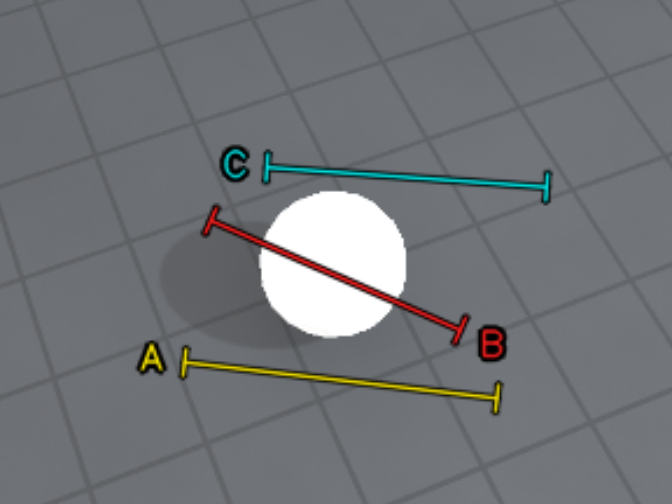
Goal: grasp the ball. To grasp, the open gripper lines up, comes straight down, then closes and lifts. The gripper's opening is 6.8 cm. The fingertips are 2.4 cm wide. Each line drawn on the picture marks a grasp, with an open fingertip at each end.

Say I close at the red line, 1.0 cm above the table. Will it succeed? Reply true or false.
true
